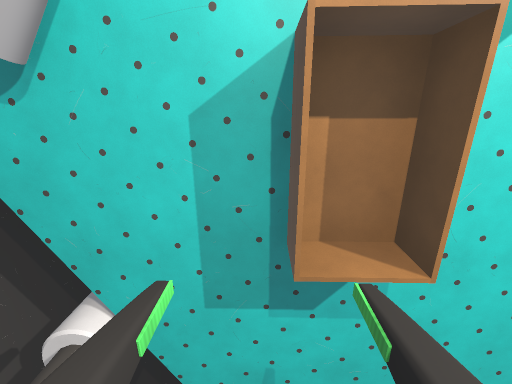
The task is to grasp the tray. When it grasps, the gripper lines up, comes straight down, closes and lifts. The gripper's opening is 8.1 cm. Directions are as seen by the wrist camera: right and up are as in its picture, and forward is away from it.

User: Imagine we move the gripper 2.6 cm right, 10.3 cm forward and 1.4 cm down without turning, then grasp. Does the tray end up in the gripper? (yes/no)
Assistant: no

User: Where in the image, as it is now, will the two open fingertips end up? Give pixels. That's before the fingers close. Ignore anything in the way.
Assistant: [243, 257] and [336, 258]

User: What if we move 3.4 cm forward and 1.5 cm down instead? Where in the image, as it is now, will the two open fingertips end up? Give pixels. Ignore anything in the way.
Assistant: [192, 289] and [330, 291]

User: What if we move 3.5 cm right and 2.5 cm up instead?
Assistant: [249, 230] and [430, 232]

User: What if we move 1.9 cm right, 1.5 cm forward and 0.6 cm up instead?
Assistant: [219, 263] and [378, 265]

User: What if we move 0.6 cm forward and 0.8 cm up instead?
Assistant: [177, 264] and [348, 266]

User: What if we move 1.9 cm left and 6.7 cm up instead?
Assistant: [132, 138] and [311, 138]

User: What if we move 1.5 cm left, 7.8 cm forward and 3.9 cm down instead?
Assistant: [187, 297] and [293, 299]

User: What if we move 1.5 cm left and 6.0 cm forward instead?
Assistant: [180, 253] and [296, 254]

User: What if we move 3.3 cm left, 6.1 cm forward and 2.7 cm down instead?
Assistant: [154, 291] and [270, 293]
